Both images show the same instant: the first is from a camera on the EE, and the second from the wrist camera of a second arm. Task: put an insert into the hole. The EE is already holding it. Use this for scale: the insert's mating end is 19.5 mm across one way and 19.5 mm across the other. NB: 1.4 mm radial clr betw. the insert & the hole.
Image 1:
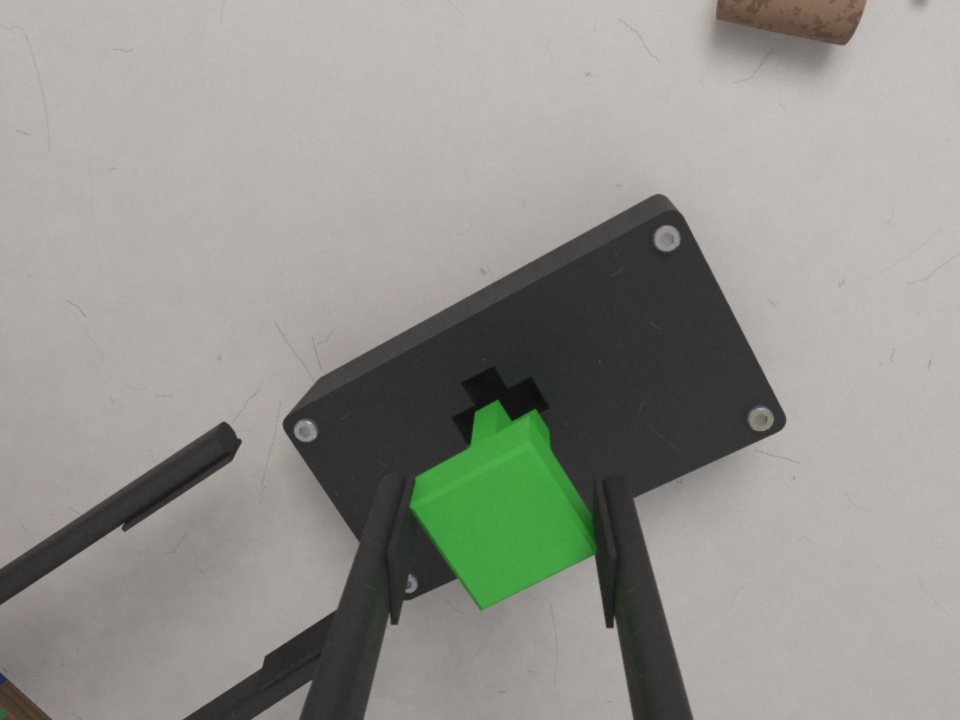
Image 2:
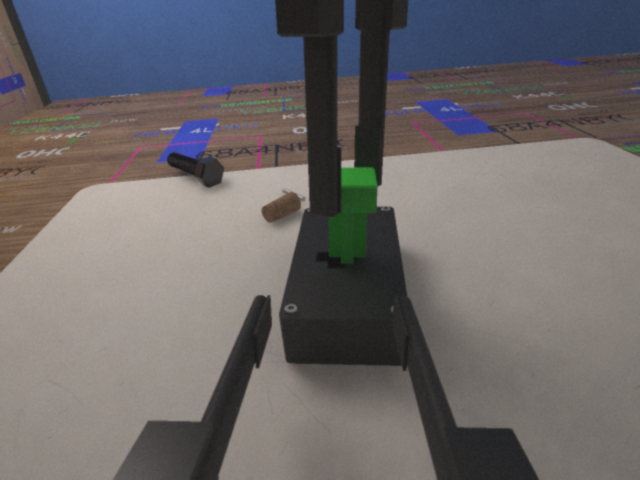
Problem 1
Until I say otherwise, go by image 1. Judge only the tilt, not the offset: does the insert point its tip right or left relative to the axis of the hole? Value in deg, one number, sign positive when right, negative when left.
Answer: -3
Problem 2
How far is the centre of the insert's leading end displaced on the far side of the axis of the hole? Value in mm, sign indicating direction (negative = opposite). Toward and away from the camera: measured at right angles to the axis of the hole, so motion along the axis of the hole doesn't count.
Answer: 5
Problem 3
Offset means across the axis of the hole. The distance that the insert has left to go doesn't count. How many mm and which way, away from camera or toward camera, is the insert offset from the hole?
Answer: 5 mm away from the camera.
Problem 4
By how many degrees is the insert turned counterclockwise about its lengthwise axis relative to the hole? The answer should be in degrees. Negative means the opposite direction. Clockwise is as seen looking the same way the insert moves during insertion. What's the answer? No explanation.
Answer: 1
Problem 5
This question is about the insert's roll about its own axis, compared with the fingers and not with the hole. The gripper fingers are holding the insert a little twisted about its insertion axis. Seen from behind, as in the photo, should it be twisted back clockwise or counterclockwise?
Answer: Clockwise
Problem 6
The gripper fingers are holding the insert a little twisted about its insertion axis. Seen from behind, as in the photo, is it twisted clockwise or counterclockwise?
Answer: Counterclockwise
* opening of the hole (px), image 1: (500, 413)
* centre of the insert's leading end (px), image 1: (507, 438)
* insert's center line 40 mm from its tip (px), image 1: (504, 519)
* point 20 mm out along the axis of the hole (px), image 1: (492, 447)
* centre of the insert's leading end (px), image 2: (347, 254)
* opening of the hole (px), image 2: (337, 256)
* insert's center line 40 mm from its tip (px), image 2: (348, 185)
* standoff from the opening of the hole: 2 mm
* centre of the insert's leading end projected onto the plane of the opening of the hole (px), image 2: (347, 257)
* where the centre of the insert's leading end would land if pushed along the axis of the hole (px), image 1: (507, 434)
